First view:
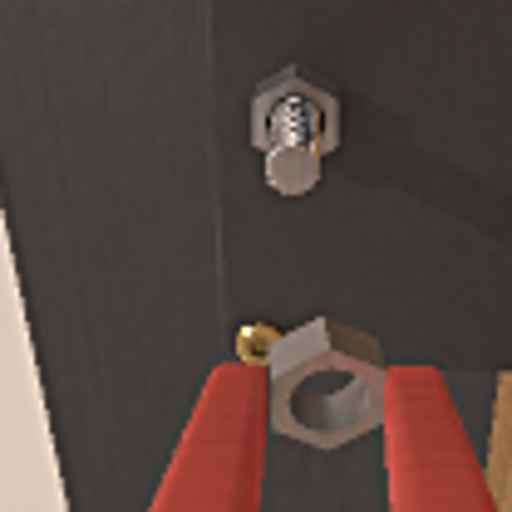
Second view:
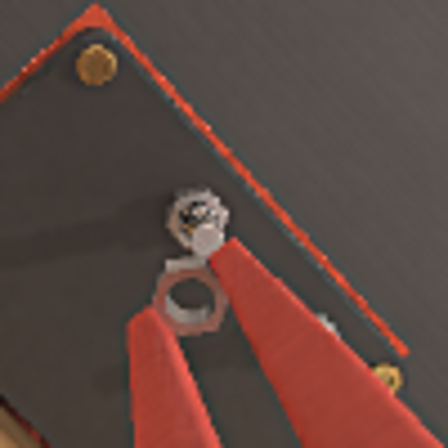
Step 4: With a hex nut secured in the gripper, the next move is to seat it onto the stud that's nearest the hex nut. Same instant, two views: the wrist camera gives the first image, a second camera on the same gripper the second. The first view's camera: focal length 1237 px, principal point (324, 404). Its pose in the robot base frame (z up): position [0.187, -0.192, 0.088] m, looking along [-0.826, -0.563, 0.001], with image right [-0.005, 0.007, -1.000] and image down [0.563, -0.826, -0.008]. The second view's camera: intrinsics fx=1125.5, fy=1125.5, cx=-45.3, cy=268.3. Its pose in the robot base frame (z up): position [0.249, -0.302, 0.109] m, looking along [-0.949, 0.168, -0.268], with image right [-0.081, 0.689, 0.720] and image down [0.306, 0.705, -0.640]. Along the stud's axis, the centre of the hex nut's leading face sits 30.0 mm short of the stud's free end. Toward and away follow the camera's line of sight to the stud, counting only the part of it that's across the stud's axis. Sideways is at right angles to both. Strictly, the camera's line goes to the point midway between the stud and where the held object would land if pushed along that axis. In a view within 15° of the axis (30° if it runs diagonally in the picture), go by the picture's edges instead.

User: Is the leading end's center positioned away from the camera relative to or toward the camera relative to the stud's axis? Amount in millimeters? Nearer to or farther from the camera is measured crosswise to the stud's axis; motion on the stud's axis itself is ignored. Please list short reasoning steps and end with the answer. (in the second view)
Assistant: The second view: leading end at (191, 288), stud at (207, 241)
The first view: leading end at (322, 365), stud at (292, 170)
Let g be the gap along the axis, d the offset away from the second view's camera, and s the offset to the right in the second view
s ≈ -4.9 mm
In the second view it looks 5.2 mm out along the axis: 0.31 g + 0.95 d + 0.04 s = 5.2
In the first view it looks 16.8 mm out along the axis: 0.4 g - 0.89 d - 0.24 s = 16.8
Solving: g = 30.0 mm, d = -4.1 mm
=> toward, 4.1 mm
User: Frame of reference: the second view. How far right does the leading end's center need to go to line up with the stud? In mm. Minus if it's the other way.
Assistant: 4.9
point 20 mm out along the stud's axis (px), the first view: (287, 257)
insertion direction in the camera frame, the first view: [0.01, -0.56, 0.83]
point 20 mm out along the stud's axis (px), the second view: (224, 279)
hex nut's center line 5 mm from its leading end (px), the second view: (190, 301)
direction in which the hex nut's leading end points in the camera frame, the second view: [0.22, -0.33, 0.92]
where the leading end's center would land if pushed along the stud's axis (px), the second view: (170, 231)
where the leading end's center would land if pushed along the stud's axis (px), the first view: (324, 218)
